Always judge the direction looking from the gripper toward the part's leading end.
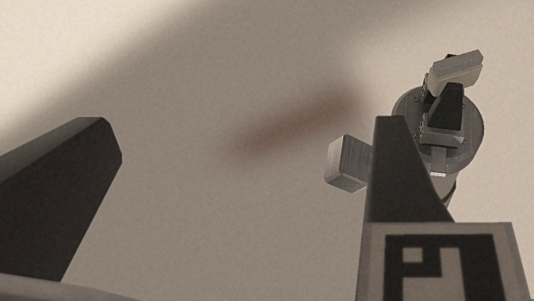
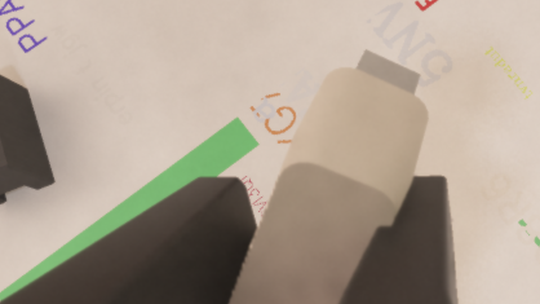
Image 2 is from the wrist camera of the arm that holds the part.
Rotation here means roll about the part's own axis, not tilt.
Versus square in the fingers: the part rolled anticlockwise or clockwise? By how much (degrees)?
29 degrees clockwise
